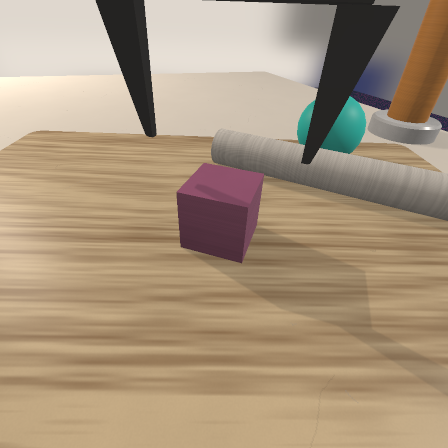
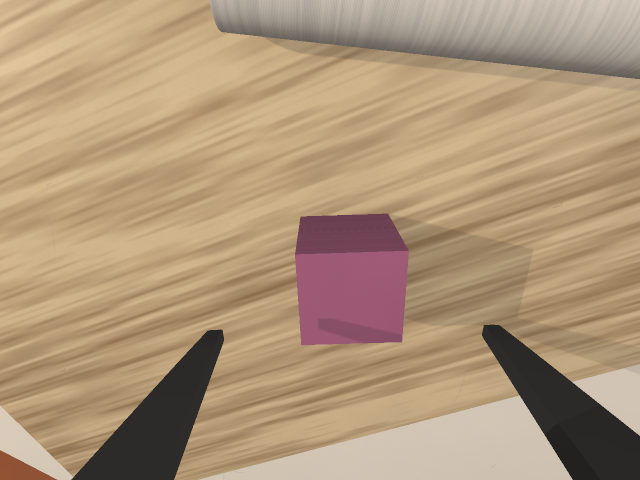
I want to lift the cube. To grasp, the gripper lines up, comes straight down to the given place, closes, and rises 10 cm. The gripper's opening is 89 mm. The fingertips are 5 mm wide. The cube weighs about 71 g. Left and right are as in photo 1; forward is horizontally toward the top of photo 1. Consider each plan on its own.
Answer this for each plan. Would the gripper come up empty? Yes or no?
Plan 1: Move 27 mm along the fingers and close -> No
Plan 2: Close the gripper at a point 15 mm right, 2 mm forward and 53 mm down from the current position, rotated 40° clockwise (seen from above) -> Yes
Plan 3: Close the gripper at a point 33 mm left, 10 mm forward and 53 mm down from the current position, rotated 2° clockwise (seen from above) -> Yes
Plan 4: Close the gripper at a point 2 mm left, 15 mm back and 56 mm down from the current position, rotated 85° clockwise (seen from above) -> No
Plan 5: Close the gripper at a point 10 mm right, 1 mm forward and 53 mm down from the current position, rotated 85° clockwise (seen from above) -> No
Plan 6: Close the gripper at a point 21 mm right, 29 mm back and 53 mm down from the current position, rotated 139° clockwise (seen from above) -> Yes
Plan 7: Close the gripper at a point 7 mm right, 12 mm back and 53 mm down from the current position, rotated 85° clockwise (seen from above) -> No
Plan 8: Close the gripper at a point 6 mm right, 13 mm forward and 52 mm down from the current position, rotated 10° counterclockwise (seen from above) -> No
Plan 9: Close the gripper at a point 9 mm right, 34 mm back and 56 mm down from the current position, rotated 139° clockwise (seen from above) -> Yes
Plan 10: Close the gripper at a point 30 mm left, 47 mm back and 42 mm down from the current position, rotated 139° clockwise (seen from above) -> Yes
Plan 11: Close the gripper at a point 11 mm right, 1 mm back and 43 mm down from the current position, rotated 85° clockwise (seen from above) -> No
